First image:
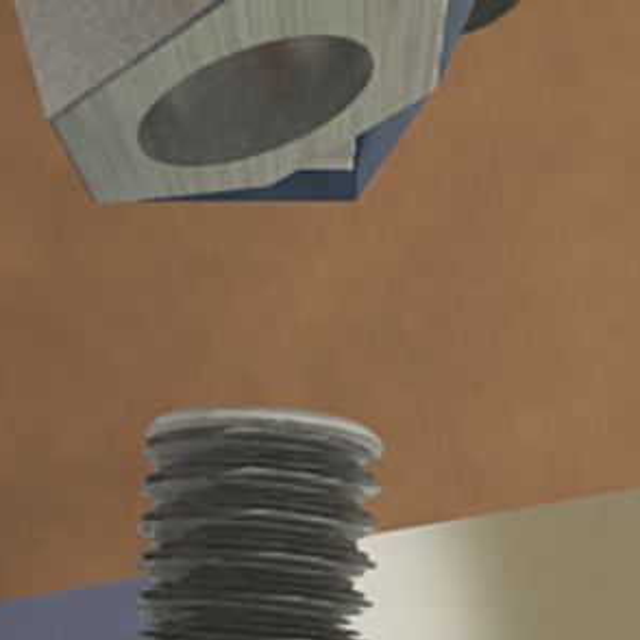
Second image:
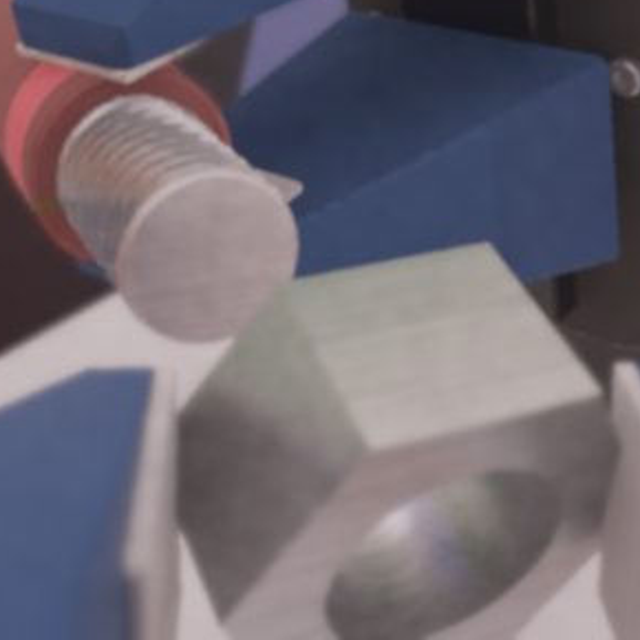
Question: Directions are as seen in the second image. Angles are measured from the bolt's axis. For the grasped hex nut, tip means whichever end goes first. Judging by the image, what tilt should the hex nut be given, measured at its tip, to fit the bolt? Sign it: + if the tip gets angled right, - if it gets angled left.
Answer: 3°

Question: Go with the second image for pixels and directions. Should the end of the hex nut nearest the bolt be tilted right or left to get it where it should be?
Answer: right

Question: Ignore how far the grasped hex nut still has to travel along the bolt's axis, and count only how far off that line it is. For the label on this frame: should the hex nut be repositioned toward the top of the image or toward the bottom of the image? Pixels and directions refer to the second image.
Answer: Top

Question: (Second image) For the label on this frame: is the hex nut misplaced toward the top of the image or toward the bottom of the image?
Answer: Bottom

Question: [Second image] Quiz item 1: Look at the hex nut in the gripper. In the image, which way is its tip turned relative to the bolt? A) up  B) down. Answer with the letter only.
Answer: A

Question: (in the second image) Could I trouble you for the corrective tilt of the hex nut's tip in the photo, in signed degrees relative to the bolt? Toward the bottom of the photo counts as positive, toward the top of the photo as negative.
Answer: +20°

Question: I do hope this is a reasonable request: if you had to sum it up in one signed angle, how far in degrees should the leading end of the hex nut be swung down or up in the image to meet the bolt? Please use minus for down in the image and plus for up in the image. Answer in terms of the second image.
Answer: -20°

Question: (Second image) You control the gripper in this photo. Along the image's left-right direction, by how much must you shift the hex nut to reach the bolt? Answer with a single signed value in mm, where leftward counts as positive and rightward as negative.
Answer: +3 mm

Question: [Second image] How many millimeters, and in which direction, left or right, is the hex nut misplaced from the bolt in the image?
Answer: 3 mm, right
